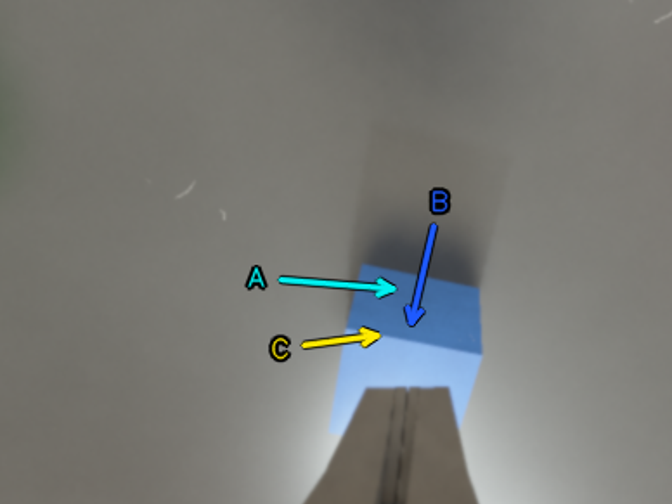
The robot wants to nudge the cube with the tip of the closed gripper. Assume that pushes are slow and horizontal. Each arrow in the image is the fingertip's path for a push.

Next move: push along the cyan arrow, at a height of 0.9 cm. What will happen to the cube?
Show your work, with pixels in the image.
The push goes from [281, 279] to [392, 288].
In the image, it goes mostly right.
The center of mass is at [406, 358]. Projected to the push's height, it's at [408, 337].
The push's line passes above the center of mass.
Pushing right, above the center of mass, turns it clockwise.
Answer: It slides, and turns clockwise by about 35° (seen from above).
